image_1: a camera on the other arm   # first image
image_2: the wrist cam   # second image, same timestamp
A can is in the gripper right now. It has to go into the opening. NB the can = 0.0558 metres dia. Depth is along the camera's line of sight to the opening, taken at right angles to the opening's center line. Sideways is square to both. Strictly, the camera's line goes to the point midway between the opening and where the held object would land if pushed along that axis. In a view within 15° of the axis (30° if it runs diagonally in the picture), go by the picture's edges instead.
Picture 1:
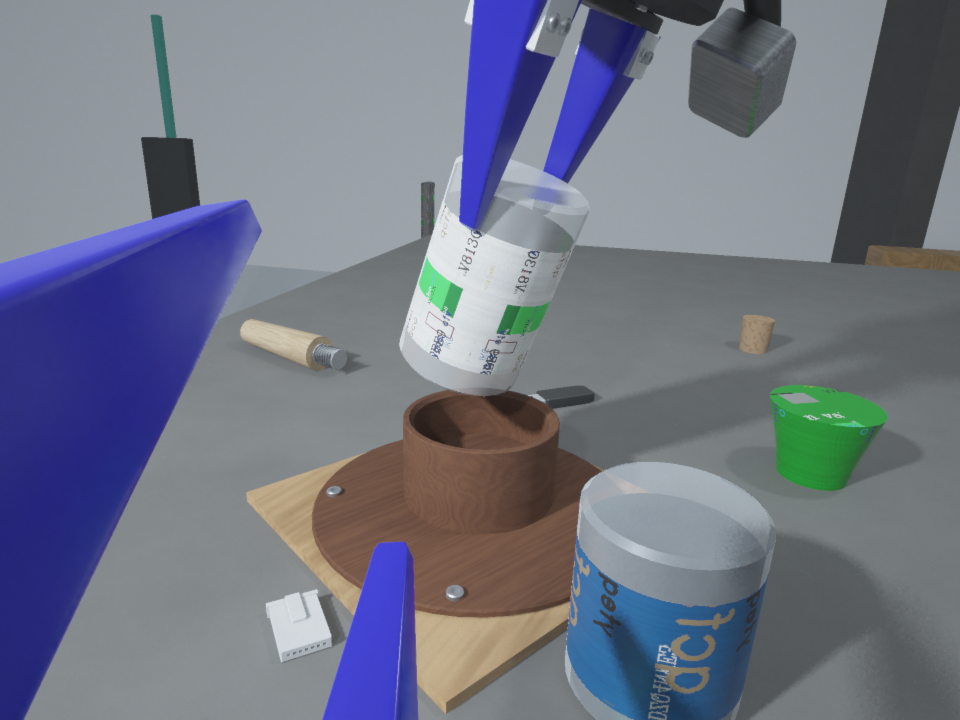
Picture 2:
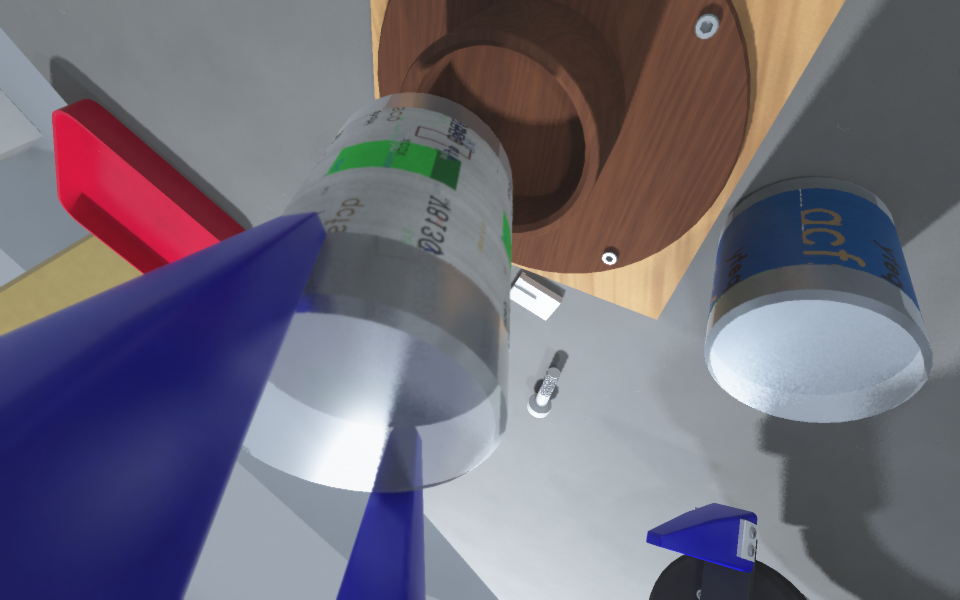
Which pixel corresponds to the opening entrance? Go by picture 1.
[481, 416]

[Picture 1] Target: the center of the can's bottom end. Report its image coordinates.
[458, 361]

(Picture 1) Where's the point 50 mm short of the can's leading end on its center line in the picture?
[494, 263]

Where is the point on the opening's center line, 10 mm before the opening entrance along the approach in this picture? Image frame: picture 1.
[482, 396]

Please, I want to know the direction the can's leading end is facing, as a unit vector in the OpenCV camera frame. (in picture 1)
[-0.32, 0.82, 0.48]

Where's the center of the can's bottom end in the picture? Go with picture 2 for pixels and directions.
[422, 182]

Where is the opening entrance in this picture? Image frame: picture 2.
[491, 148]

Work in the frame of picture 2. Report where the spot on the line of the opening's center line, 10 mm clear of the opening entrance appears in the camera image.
[479, 162]

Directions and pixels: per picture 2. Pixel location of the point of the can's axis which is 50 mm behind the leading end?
[390, 286]

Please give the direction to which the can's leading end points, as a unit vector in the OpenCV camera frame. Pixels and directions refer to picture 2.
[0.06, -0.66, 0.75]

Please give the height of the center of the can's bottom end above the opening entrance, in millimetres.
24.1 mm

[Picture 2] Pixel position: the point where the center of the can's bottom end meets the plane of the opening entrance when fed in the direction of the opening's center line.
[456, 148]

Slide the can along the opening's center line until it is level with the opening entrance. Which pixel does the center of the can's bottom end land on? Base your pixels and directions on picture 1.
[457, 409]

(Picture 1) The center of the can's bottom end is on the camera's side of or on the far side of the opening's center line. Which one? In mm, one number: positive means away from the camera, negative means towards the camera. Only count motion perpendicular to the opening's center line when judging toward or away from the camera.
+6.7

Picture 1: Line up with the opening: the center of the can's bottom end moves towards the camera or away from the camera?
Towards

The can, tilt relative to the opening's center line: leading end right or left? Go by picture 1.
Left

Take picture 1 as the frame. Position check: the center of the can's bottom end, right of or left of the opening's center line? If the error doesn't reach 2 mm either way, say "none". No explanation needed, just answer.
Left

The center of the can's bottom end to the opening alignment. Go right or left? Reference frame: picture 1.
Right

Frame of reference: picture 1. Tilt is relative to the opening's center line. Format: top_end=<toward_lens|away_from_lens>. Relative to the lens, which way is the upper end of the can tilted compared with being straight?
top_end=toward_lens

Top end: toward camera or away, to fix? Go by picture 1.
away

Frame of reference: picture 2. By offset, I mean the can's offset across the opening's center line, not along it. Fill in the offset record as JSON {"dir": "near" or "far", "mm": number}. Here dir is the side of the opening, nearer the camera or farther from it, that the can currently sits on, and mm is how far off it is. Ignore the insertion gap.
{"dir": "far", "mm": 10.1}

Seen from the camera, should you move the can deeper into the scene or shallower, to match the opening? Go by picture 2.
Shallower
